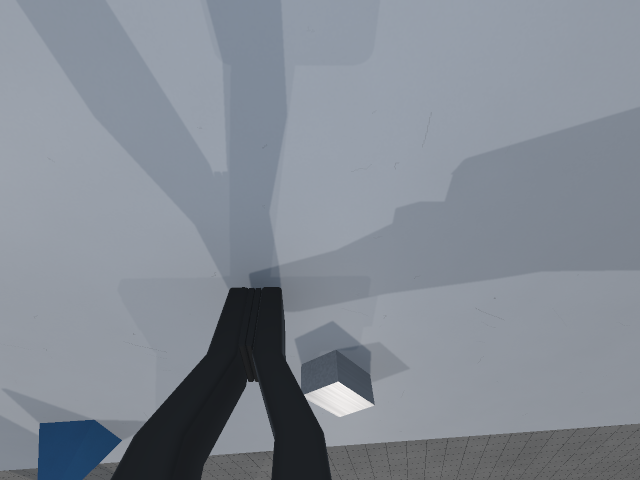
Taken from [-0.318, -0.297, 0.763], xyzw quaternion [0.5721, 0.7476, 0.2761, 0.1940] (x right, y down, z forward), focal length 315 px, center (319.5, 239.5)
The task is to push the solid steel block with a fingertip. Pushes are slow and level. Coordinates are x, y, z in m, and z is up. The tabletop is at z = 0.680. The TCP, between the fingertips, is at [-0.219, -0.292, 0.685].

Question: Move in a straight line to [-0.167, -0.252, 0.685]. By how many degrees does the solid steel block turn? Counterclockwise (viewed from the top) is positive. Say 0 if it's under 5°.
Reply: 33

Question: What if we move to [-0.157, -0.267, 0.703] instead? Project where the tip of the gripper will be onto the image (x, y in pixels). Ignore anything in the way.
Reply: [286, 425]
